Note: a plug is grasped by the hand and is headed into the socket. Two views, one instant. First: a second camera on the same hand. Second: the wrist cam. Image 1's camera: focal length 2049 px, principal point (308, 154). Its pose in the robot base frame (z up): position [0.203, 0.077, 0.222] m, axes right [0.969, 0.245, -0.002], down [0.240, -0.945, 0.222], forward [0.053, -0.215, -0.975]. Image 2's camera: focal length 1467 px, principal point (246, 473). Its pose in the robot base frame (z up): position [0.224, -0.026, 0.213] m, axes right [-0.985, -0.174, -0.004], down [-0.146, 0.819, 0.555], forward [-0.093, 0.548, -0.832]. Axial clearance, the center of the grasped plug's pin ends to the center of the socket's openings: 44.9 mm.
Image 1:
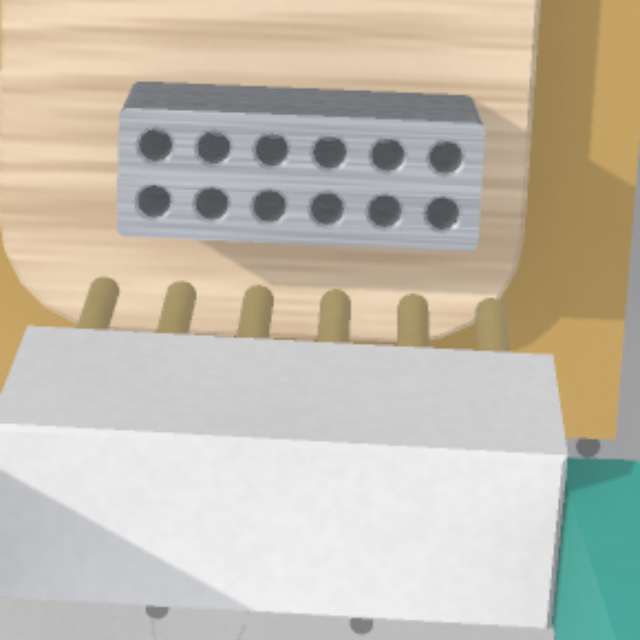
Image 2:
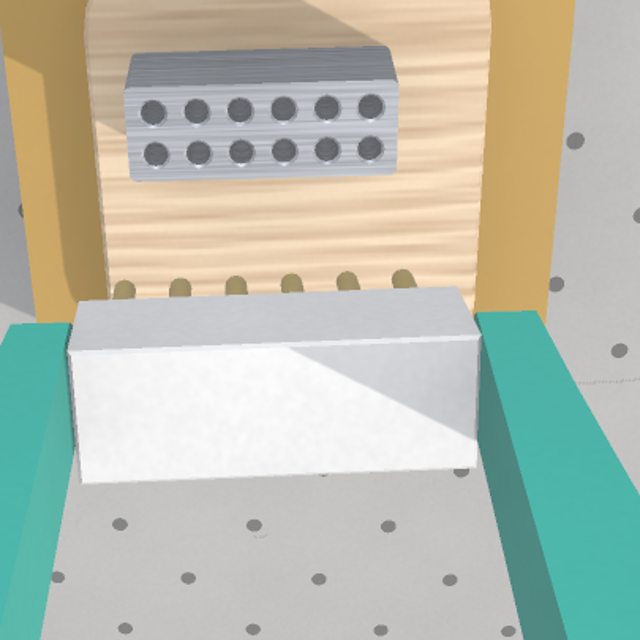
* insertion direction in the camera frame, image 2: [0.00, -0.56, 0.83]
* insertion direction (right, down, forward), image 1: [0.00, -0.22, 0.98]
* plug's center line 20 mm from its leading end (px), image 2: (274, 392)
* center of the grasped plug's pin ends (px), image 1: (295, 335)
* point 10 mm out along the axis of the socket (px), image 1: (299, 208)
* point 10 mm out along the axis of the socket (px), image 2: (262, 164)
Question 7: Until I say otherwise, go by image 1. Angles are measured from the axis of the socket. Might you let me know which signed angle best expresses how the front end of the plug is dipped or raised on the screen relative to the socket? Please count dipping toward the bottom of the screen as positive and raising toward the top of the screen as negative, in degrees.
-9°
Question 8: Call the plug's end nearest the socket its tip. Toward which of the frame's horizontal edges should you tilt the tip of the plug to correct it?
Toward the bottom edge
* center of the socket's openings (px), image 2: (262, 131)
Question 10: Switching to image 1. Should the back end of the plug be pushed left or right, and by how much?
Right, 2°
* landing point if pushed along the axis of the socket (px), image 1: (299, 177)
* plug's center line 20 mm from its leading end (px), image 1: (278, 492)
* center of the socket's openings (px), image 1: (299, 180)
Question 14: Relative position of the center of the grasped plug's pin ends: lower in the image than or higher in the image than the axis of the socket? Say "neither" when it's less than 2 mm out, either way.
neither
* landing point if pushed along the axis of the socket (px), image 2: (262, 133)
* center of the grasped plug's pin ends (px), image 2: (264, 311)
